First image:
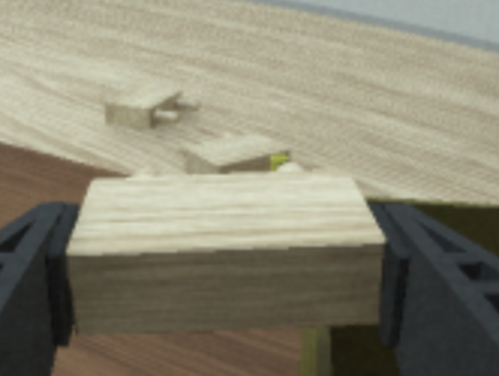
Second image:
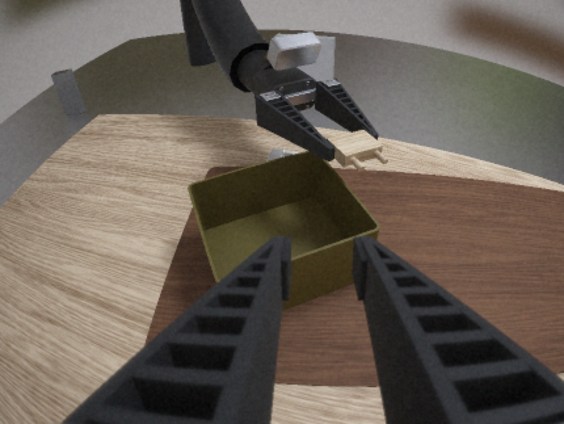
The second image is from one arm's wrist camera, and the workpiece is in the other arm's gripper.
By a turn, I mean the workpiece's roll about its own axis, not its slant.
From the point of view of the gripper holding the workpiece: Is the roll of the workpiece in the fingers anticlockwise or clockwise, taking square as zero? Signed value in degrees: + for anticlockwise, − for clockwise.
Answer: 2.5

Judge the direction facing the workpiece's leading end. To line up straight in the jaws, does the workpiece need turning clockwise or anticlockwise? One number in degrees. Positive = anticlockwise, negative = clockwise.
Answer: 2.5

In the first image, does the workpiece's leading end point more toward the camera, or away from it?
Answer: away
